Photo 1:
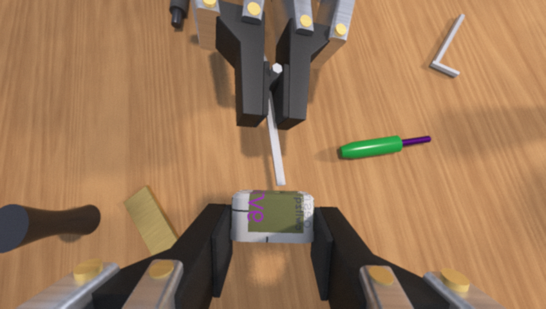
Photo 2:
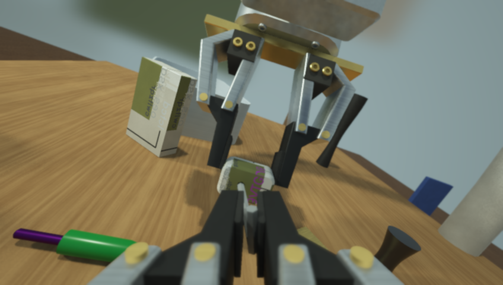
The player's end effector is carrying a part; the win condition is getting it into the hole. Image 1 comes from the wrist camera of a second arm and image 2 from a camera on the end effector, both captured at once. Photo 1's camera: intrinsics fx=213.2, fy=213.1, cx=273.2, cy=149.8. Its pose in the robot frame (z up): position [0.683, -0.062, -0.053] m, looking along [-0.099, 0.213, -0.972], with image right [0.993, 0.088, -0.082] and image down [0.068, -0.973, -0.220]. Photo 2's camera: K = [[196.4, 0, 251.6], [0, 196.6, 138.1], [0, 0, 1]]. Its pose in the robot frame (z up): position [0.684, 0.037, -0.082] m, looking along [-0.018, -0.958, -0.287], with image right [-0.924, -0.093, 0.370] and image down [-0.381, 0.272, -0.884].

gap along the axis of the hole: 2.7 mm
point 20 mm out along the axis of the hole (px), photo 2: (238, 203)
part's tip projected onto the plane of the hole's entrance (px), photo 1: (280, 192)
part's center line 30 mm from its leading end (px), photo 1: (269, 112)
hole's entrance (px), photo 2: (240, 185)
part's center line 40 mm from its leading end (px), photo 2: (252, 242)

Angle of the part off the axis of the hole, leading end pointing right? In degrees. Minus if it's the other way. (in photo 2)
-9.6

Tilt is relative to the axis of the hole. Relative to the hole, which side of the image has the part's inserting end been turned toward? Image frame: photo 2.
Left

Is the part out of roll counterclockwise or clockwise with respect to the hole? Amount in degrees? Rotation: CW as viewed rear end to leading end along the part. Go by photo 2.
Hard to tell from this view: probably between 0.0 degrees and 36.0 degrees counterclockwise. A closer look or another angle would help.
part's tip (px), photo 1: (280, 185)
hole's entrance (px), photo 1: (279, 192)
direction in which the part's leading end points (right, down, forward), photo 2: [-0.16, -0.26, 0.95]
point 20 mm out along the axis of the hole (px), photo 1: (281, 142)
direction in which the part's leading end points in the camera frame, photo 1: [0.15, 0.98, -0.13]

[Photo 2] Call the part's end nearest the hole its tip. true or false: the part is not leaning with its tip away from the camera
true
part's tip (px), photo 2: (240, 185)
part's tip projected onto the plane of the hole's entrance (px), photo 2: (240, 183)

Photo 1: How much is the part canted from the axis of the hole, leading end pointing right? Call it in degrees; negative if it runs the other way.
10.1

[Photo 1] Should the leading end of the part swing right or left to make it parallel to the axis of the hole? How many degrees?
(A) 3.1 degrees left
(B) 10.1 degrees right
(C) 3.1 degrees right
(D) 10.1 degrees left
D
